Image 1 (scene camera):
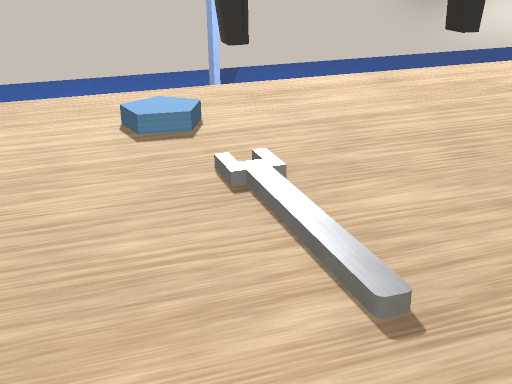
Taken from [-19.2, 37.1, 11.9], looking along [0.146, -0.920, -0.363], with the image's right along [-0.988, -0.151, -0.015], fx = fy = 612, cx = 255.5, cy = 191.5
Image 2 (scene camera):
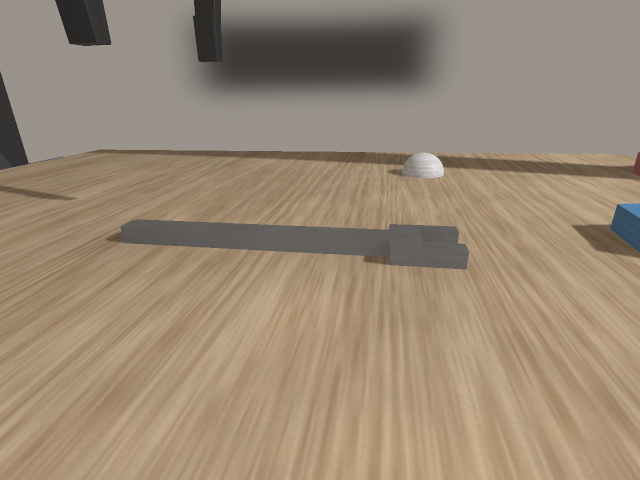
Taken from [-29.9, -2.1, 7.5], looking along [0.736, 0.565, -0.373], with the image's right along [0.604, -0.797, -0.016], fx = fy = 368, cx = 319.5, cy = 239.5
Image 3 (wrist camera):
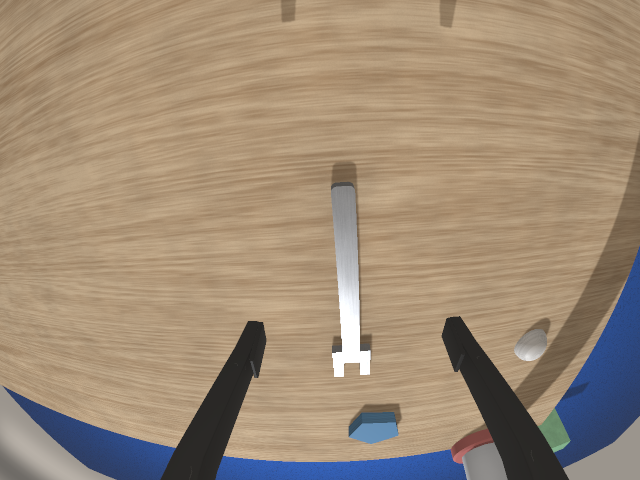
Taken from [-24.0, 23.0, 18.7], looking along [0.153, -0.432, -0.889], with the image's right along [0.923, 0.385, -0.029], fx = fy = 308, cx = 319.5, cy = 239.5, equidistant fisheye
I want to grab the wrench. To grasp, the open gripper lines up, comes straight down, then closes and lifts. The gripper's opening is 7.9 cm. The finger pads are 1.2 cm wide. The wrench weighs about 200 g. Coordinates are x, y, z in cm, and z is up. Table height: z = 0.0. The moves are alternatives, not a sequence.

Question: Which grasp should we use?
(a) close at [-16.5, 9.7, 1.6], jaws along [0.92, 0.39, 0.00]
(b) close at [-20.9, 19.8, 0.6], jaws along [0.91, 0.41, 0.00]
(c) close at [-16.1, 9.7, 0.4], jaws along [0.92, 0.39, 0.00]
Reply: (c)

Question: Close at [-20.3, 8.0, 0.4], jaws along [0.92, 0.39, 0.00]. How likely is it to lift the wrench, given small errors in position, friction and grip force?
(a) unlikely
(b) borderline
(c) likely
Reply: a

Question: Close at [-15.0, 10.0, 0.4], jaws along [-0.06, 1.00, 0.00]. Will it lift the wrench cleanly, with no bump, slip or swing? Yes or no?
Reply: No

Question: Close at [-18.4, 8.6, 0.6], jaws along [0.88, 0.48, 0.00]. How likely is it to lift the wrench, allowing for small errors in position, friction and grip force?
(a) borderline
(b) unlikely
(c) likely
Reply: a

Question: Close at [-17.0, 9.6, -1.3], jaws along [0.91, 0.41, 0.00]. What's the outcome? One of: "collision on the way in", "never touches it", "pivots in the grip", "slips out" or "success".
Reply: collision on the way in
